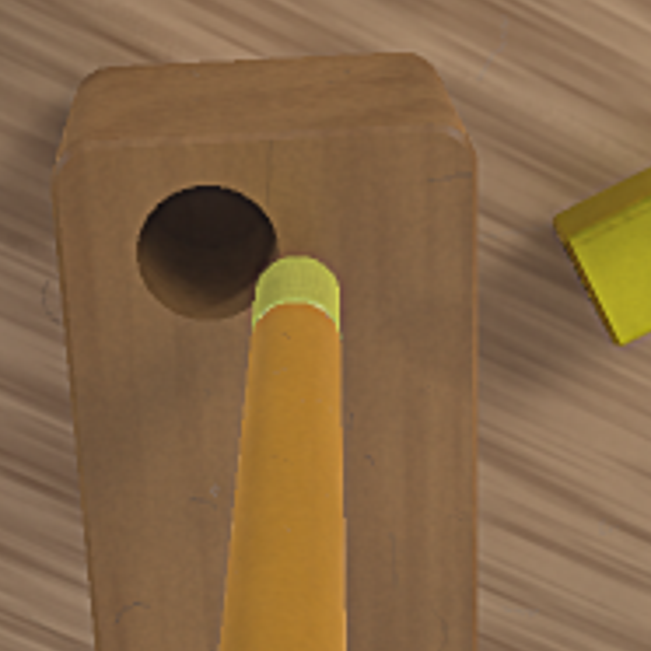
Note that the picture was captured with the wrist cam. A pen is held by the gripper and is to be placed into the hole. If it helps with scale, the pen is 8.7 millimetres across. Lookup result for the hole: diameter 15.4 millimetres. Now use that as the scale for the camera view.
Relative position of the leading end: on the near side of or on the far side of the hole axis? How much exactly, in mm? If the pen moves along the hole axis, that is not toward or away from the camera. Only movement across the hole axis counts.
2.2 mm to the far side
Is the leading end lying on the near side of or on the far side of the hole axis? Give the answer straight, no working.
far side
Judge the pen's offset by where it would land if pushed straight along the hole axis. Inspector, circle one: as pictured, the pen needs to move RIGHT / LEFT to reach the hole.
Left
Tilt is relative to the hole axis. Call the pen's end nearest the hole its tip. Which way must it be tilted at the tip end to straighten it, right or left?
left
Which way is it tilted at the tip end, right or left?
right
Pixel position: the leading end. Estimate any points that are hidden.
(297, 292)
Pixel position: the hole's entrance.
(207, 254)
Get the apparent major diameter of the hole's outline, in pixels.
143
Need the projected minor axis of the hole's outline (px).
134
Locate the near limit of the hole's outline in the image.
(203, 185)
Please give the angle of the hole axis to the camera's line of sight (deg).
19
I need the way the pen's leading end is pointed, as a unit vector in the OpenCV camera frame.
[0.03, -0.41, 0.91]
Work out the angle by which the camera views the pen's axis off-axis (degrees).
21
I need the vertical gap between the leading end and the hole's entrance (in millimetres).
7.5
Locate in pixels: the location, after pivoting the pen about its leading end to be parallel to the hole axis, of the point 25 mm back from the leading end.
(308, 388)
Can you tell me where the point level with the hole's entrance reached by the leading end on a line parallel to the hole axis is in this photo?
(294, 268)
